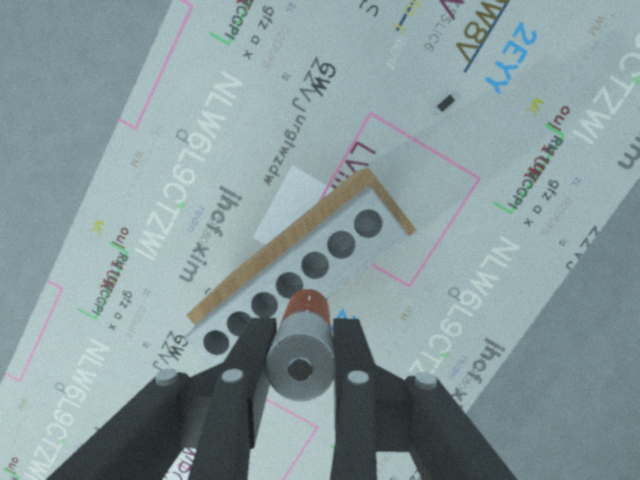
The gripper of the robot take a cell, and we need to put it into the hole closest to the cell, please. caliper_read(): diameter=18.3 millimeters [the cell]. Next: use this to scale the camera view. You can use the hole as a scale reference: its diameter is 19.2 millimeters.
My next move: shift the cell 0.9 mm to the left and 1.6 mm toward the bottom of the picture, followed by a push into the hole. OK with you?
Not yet. Tilt the cell's tail end 6.9 degrees toward the bottom of the picture, pivoting on its tip. Then make that move, and guide it straight in.
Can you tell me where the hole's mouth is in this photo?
x=315, y=265
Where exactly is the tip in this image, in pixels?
x=308, y=309
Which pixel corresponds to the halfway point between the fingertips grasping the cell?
x=304, y=336
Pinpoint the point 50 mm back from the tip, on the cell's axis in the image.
x=302, y=348
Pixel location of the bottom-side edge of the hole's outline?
x=315, y=279
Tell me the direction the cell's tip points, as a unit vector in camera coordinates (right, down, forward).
[0.01, -0.05, 1.00]
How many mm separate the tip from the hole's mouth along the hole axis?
Can't tell exactly when looking along the axis: about 84 to 109 mm. A look from the side would help.
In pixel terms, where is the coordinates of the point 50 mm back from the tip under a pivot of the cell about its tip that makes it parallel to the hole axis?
x=297, y=367
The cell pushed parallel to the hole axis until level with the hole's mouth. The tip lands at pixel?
x=316, y=263
